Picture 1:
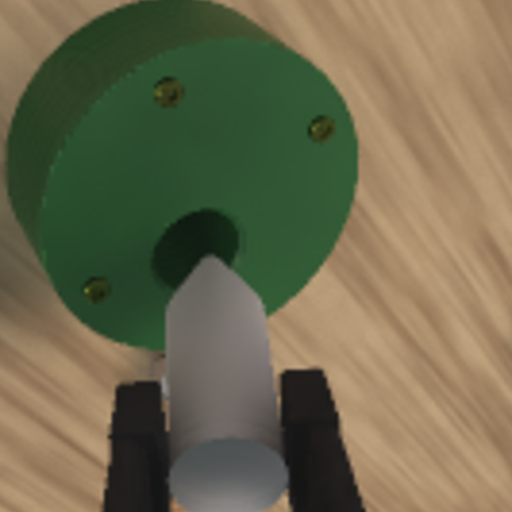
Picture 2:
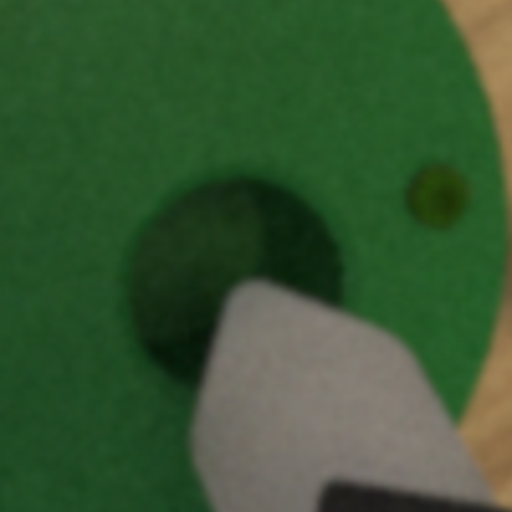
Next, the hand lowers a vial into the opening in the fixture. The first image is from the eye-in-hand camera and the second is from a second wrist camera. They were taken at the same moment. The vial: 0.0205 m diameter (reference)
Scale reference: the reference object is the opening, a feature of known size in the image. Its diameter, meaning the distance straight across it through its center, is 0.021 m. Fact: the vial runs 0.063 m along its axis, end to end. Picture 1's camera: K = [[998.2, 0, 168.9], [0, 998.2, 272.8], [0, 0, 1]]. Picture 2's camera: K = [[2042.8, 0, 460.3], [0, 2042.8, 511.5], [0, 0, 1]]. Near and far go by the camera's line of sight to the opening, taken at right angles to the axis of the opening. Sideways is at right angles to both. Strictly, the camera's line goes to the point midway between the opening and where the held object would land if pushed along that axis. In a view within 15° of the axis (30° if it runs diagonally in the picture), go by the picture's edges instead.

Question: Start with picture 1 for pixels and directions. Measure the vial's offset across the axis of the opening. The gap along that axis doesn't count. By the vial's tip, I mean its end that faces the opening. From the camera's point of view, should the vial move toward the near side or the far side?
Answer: Toward the far side.

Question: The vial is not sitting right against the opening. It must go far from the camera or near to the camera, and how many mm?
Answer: Far from the camera, by 0.8 mm.

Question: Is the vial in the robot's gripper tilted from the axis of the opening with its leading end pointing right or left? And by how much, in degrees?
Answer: right, 19°
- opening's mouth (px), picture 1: (199, 254)
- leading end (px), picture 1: (210, 265)
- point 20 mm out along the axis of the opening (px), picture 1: (236, 300)
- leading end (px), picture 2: (253, 305)
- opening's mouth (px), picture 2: (242, 292)
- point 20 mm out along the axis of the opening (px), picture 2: (310, 336)
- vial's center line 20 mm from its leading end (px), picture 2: (316, 434)
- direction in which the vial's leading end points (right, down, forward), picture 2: [-0.34, -0.61, 0.72]
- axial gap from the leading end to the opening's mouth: 6.5 mm
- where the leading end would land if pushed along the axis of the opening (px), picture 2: (233, 292)
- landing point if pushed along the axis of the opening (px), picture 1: (199, 251)

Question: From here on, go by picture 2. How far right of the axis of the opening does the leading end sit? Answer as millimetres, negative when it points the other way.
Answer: -0.9

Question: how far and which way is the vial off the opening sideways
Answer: 0.9 mm left

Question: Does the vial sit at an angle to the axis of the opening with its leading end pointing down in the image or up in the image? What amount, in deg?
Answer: up, 21°

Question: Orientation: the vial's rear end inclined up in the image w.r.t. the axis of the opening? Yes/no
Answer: no
